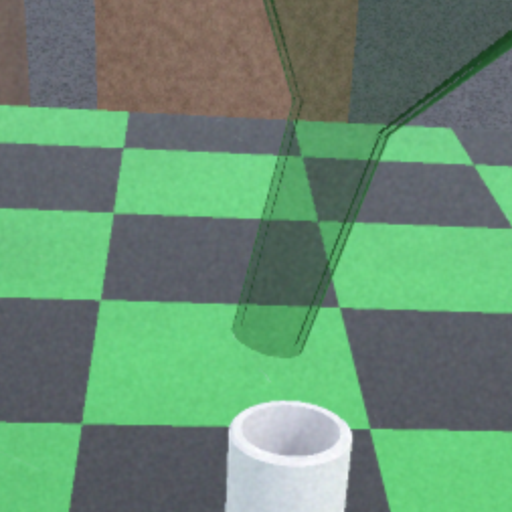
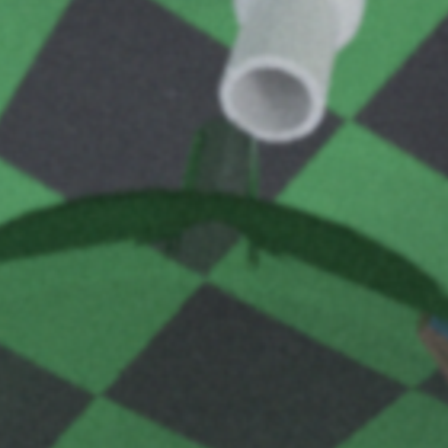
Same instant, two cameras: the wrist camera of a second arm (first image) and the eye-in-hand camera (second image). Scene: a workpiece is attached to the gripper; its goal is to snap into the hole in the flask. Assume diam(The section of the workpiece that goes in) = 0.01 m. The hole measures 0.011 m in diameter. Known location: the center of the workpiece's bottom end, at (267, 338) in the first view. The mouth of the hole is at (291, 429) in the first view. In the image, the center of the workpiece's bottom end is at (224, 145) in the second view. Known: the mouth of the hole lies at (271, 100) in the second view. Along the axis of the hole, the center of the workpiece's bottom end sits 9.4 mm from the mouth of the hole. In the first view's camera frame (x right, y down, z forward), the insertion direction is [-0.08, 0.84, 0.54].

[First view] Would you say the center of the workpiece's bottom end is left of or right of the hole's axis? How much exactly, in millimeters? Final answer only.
3.2 mm left
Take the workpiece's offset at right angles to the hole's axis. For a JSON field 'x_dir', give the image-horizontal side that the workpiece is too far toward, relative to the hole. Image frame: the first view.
left
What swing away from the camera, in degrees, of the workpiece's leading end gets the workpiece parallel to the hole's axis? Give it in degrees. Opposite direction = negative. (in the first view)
1
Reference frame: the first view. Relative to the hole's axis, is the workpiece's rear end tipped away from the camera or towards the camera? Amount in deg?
1° away
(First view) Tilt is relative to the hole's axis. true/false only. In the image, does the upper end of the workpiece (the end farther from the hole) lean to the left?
false
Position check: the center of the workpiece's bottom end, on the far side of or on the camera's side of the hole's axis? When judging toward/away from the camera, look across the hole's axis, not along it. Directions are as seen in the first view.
far side
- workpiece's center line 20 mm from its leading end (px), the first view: (325, 165)
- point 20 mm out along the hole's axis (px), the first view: (303, 260)
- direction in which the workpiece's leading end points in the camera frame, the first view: [-0.31, 0.80, 0.51]
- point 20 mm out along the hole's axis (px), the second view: (245, 201)
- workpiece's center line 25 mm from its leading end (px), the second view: (213, 255)
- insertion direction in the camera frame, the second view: [0.03, -0.54, 0.84]
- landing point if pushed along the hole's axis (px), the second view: (238, 101)
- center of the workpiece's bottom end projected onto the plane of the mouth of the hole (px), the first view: (263, 413)
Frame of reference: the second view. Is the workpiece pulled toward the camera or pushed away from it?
pushed
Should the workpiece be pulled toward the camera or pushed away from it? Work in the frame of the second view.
pulled
